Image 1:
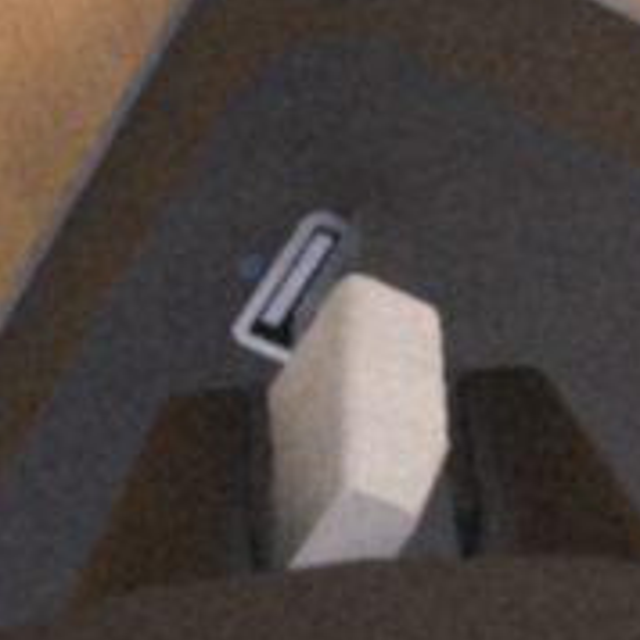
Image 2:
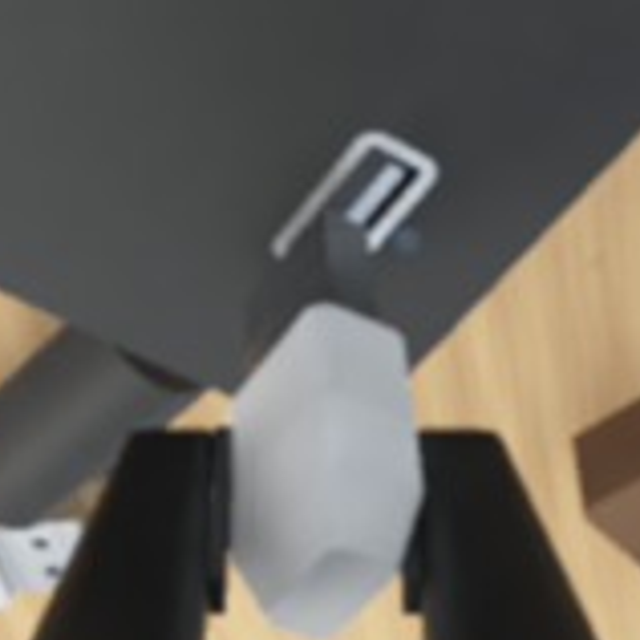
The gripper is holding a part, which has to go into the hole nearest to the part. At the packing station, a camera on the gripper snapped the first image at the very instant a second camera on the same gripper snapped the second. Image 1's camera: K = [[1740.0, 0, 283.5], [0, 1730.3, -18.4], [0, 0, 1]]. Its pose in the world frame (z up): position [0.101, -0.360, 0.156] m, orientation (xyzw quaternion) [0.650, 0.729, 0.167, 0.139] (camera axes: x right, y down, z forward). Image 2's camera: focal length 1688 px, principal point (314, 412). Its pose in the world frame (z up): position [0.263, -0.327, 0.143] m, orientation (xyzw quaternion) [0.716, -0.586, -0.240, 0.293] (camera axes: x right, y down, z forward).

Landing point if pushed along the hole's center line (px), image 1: (350, 250)
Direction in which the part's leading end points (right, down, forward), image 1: [0.04, -0.39, 0.92]
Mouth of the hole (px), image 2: (353, 210)
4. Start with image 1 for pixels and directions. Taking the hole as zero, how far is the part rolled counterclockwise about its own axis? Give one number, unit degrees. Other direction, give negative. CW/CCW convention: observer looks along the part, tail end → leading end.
1
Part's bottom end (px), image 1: (352, 268)
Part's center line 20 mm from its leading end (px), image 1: (350, 425)
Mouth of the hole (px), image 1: (307, 289)
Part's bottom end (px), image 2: (304, 266)
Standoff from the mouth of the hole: 2.6 mm
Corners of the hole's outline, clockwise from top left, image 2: (372, 142), (424, 171), (335, 274), (284, 248)
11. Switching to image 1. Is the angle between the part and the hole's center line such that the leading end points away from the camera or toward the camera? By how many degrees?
2 degrees away
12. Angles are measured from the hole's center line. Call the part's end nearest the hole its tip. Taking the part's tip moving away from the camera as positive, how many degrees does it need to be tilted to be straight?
-2°
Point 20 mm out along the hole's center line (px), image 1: (314, 451)
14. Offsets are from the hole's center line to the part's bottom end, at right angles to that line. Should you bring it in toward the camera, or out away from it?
Out away from it
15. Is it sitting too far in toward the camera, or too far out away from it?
Too far in toward the camera
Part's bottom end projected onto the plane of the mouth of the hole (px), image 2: (304, 245)
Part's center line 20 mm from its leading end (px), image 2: (319, 453)
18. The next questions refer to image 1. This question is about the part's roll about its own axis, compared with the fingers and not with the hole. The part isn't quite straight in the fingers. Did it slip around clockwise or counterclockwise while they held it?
It slipped around clockwise, 32 degrees.
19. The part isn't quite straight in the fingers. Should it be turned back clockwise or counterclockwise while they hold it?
It should be turned back counterclockwise, 32 degrees.
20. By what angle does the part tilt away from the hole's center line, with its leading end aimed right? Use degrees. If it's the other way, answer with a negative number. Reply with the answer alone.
3
